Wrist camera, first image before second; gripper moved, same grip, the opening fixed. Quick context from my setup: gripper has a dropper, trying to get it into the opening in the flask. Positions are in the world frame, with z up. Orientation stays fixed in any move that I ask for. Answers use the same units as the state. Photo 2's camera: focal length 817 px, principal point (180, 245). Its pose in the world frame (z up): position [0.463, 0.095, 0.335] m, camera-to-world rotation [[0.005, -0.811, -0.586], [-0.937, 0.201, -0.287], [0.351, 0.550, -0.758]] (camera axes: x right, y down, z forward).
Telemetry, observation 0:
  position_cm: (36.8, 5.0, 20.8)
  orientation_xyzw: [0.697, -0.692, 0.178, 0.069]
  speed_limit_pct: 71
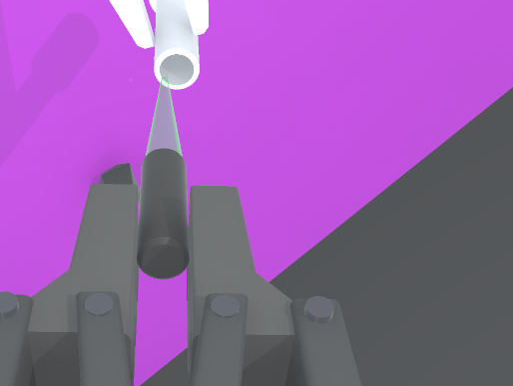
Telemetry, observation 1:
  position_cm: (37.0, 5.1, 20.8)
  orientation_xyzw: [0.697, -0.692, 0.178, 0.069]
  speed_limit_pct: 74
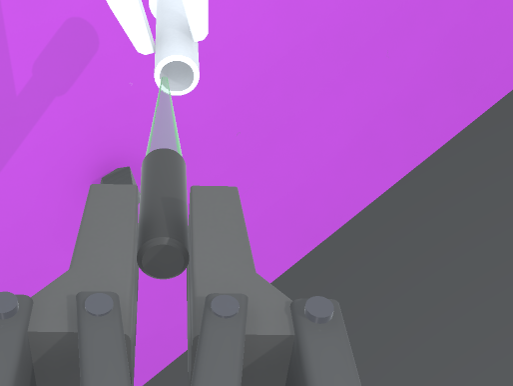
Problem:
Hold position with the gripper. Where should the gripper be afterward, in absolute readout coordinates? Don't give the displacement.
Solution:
(37.0, 5.1, 20.8)

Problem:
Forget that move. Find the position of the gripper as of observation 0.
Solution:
(36.8, 5.0, 20.8)
